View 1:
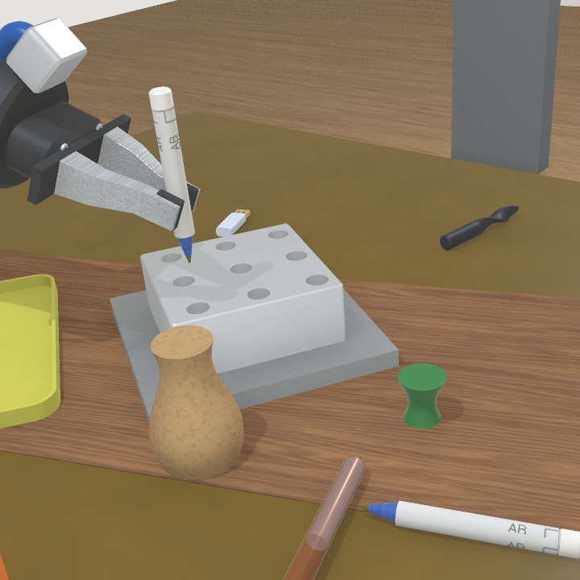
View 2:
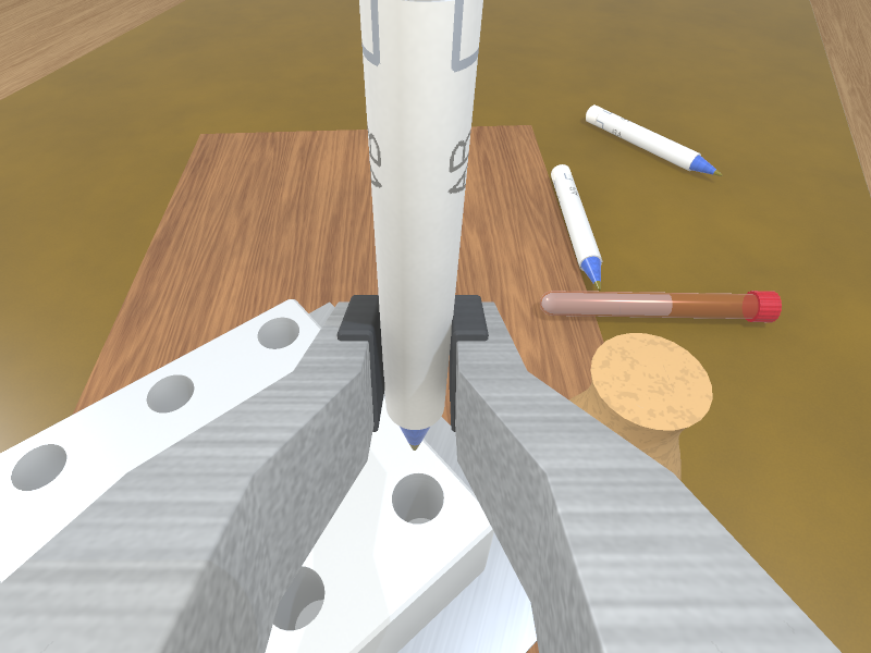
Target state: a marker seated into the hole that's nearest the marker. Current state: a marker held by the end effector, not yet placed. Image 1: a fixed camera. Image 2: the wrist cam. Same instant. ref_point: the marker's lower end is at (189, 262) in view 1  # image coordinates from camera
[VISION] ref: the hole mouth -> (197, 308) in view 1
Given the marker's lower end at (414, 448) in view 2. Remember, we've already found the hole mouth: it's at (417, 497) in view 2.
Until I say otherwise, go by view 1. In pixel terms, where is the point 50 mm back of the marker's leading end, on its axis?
(175, 180)
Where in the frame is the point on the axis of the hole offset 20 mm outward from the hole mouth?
(193, 277)
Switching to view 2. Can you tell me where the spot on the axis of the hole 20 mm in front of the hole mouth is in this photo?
(415, 464)
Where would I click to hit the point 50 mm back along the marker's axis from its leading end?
(417, 288)
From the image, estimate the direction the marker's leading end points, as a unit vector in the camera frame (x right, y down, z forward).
[-0.04, 0.65, 0.76]
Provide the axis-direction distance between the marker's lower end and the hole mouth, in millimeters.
29.6 mm
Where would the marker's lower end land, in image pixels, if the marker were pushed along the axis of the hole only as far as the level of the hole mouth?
(418, 500)
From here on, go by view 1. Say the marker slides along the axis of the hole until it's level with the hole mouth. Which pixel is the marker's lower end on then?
(196, 308)
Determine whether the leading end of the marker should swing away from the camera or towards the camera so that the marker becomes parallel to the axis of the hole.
Towards
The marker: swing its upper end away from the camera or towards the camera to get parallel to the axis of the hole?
Away
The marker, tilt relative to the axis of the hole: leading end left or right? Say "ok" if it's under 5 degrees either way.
ok
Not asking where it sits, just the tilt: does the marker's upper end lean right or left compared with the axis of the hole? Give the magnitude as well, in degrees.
Left, 1 degree
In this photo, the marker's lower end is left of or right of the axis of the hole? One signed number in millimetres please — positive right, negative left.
-0.7
